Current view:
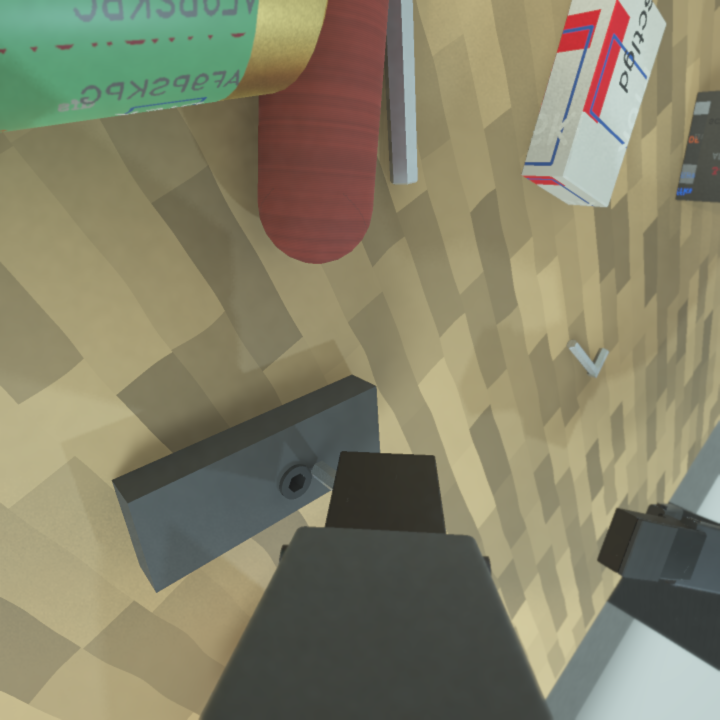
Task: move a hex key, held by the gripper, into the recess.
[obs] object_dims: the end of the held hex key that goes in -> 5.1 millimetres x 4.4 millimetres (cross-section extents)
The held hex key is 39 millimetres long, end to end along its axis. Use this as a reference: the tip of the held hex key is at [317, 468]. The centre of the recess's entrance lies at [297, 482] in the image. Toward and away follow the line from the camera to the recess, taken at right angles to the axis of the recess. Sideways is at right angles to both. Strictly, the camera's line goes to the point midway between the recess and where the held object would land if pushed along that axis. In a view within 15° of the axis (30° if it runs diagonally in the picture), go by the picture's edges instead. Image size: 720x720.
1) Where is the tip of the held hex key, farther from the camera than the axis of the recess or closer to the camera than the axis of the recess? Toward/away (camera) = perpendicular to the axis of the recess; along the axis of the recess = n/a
Farther

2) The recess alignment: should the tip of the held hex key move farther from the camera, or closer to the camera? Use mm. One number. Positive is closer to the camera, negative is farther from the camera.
2.6

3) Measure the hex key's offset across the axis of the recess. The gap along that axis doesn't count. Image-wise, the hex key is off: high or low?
High

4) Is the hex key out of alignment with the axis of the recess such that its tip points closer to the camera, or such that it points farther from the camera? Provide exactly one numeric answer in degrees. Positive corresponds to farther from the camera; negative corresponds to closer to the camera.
-5
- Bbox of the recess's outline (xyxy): [288, 473, 305, 492]
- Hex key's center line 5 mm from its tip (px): [329, 477]
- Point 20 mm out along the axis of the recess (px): [344, 520]
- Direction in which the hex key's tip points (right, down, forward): [-0.68, -0.34, 0.65]
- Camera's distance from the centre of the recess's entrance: 14.3 cm

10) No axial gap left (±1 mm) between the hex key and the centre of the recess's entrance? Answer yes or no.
Yes
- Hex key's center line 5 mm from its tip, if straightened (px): [328, 476]
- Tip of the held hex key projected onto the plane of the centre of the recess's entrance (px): [316, 467]
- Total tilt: 5°
